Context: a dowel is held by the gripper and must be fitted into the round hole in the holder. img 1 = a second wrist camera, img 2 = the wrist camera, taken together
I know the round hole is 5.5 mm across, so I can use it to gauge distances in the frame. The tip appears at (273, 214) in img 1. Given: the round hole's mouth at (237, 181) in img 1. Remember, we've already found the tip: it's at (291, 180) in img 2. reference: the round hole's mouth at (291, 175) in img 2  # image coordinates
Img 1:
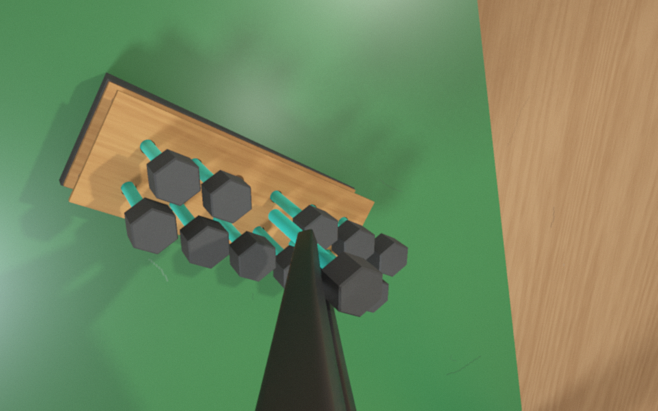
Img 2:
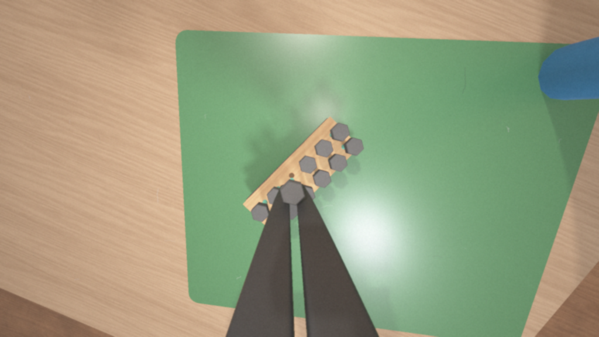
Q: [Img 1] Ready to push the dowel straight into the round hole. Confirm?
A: Yes. It's lined up and straight, so guide it straight in.
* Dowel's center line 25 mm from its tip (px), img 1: (307, 244)
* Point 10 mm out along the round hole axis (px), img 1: (247, 190)
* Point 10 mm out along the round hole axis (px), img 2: (291, 176)
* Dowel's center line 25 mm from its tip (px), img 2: (292, 185)
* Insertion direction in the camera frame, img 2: [-0.04, -0.08, 1.00]
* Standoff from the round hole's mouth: 35.3 mm
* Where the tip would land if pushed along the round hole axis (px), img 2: (291, 175)
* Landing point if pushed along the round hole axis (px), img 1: (237, 181)
